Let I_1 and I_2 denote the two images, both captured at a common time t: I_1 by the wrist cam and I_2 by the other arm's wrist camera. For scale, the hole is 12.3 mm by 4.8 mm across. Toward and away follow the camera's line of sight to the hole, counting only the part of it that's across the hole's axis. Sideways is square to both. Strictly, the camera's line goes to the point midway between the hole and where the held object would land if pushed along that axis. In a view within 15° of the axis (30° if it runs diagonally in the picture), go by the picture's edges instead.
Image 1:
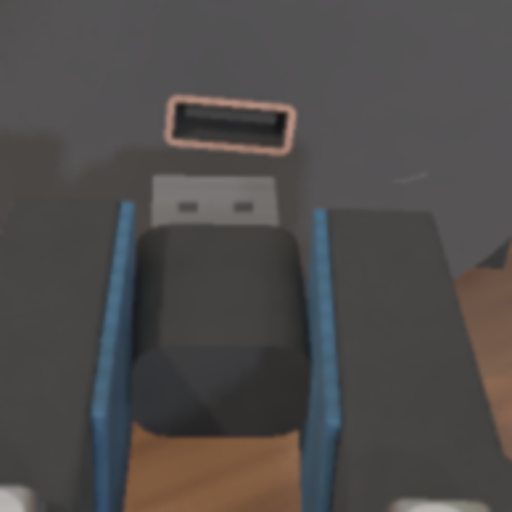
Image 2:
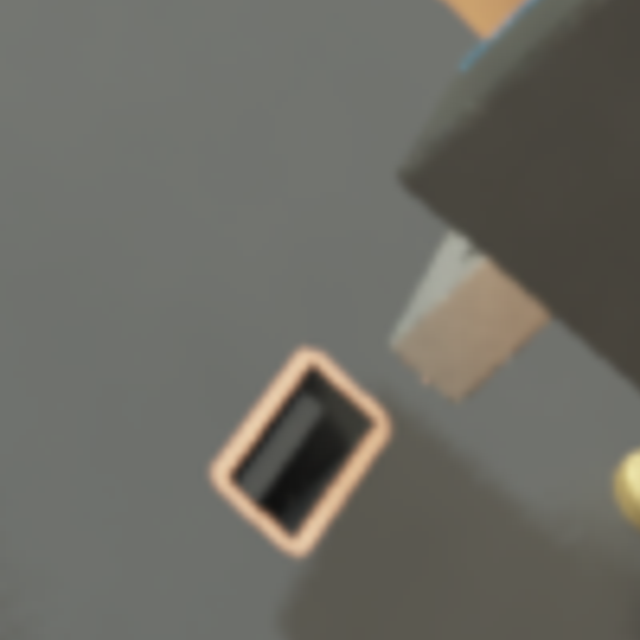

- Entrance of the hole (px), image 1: (230, 125)
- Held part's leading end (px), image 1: (213, 194)
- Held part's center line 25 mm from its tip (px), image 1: (220, 356)
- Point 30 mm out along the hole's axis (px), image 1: (231, 294)
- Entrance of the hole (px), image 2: (302, 450)
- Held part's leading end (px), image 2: (454, 314)
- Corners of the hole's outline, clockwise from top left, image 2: (311, 359), (379, 422), (293, 544), (222, 479)
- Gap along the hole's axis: 13.8 mm
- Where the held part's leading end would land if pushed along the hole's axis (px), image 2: (290, 467)
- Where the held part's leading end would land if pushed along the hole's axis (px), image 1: (214, 123)
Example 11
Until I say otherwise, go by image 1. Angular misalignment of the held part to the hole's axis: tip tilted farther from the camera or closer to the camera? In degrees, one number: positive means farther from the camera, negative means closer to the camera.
0
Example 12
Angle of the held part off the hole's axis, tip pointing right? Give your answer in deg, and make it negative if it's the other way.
-2
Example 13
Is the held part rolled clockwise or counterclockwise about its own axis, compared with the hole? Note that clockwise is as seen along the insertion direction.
Counterclockwise
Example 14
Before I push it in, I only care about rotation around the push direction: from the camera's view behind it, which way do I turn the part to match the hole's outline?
Clockwise
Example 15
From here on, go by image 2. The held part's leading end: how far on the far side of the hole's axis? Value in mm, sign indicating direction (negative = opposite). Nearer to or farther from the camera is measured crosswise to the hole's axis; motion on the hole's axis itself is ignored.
-1.7
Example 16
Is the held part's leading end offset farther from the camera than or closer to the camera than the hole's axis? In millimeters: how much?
Closer, 1.7 mm
